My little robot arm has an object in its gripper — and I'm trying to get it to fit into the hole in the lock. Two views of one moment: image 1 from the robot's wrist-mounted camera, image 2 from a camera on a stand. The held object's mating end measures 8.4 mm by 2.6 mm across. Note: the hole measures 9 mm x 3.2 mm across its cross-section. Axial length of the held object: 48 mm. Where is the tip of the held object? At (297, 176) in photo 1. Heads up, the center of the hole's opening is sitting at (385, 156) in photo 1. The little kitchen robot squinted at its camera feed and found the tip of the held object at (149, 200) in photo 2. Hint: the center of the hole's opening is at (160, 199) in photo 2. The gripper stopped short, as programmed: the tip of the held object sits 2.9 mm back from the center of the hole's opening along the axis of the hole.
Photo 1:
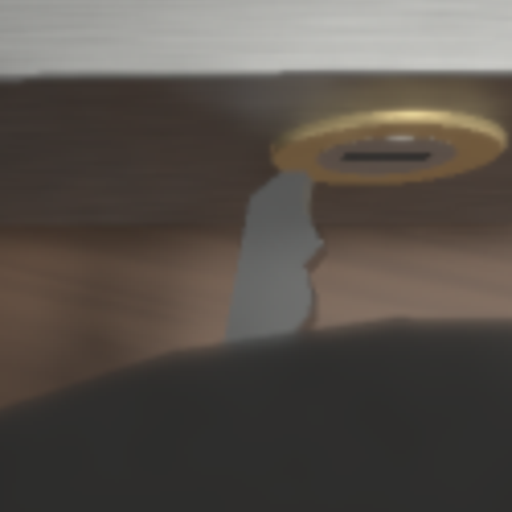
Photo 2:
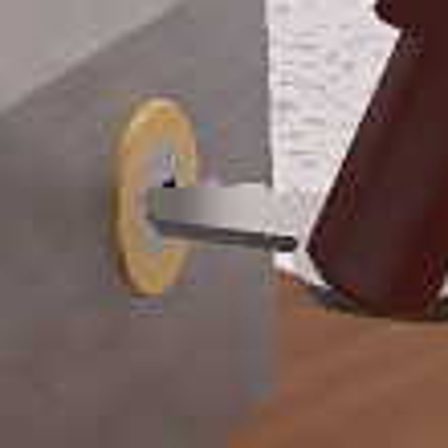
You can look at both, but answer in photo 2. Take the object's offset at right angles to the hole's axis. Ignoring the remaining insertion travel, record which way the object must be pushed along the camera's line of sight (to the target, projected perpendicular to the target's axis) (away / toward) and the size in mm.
Away, 10.1 mm
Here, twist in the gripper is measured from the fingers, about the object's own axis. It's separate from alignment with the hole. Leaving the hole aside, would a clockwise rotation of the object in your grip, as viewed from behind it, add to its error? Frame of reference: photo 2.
No
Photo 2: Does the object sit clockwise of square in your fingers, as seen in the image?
No
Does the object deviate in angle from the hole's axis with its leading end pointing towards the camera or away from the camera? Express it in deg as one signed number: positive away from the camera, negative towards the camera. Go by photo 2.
13
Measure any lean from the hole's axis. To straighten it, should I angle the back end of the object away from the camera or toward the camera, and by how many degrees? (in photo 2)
Away from the camera, 13 degrees
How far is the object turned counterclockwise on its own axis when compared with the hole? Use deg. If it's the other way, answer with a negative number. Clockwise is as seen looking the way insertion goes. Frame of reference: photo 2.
24
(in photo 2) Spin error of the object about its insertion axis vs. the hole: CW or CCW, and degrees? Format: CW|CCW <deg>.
CCW 24
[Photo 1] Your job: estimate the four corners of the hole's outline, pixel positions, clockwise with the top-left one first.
(344, 152), (432, 152), (425, 160), (339, 161)
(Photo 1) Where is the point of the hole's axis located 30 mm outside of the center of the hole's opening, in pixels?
(400, 450)
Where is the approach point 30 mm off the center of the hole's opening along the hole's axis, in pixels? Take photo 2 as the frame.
(398, 235)
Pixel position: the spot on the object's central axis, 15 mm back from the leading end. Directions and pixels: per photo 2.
(255, 214)
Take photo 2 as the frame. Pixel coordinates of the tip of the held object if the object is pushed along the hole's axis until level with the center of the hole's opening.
(127, 197)
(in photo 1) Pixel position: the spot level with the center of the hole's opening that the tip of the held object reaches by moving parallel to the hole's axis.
(296, 149)
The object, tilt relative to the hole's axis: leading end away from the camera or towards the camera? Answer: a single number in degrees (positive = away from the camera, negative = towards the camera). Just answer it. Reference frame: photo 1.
7
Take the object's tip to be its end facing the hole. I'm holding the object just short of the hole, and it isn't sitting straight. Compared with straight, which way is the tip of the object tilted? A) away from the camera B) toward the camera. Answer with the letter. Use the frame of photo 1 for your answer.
A
